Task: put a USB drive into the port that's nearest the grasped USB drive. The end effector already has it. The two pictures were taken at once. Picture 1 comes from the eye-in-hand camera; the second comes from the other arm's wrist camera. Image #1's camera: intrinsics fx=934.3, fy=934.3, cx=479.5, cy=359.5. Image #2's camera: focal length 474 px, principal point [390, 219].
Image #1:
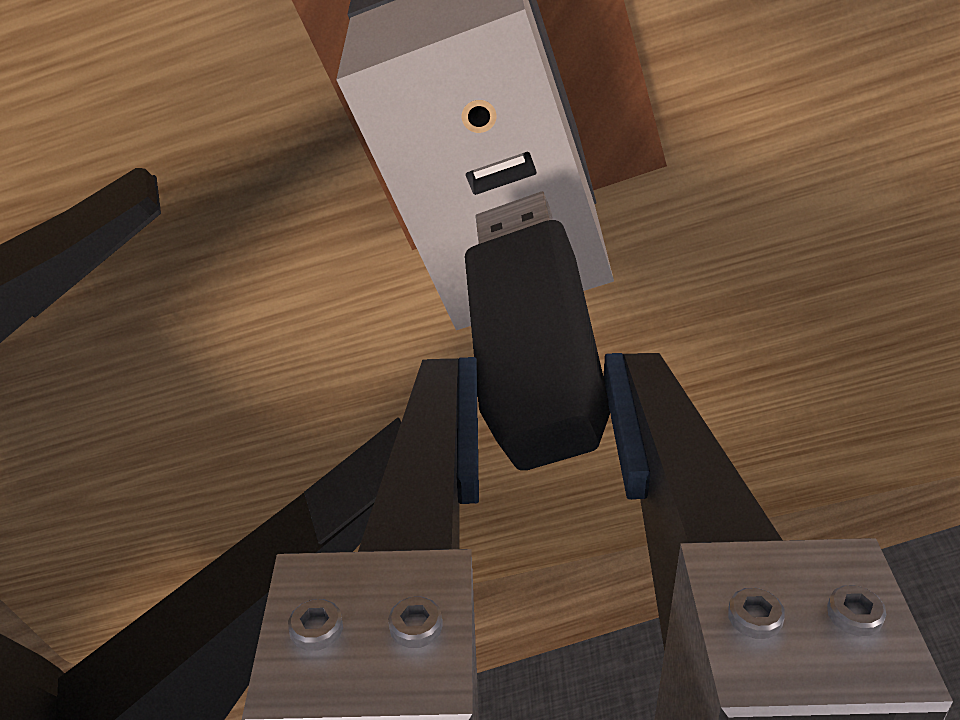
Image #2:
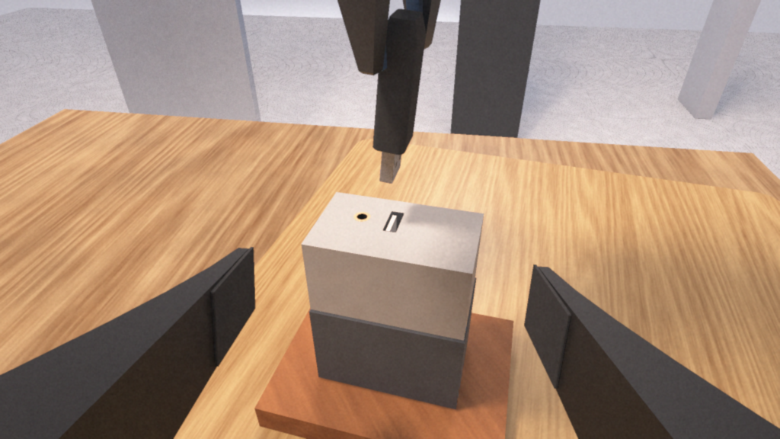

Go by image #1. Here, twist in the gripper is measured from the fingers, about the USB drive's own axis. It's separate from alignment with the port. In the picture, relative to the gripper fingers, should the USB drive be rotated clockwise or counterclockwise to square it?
It should be rotated clockwise.
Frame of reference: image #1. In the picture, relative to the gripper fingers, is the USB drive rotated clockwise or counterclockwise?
It's rotated counterclockwise.
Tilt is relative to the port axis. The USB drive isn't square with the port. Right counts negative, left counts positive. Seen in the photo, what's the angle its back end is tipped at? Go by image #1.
-1.6°
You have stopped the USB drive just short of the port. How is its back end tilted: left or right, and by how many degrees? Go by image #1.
Right, 1.6°
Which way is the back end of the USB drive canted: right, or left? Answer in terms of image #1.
It's canted right.
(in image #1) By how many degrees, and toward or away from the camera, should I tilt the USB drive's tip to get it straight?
5.0 degrees, away from the camera.
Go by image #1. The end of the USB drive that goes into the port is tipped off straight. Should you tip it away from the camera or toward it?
away
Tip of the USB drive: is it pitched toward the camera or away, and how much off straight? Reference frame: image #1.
Toward, 5.0°
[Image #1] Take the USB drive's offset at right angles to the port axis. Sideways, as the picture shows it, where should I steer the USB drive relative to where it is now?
Further left
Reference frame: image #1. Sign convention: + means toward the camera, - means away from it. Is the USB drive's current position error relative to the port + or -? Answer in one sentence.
The error is +.
